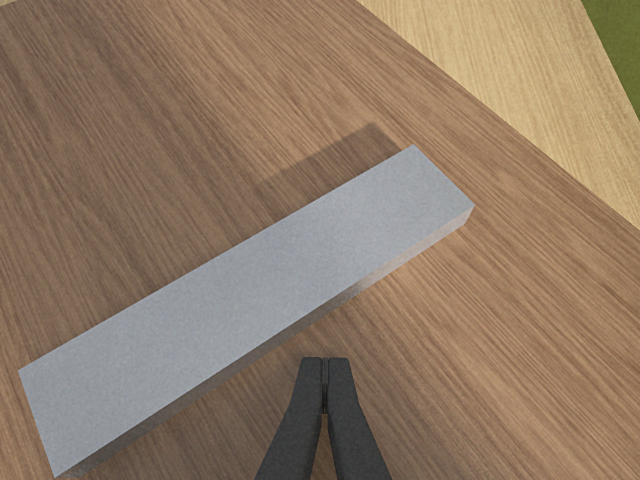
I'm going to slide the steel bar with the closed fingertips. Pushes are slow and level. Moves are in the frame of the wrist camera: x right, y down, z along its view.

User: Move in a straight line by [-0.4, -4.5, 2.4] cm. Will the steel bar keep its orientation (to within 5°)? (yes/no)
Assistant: no

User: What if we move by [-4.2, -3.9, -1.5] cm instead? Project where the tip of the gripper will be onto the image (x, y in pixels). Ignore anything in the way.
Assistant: [186, 257]

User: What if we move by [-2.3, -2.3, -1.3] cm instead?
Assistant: [251, 309]

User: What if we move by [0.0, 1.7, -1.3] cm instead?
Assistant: [326, 441]
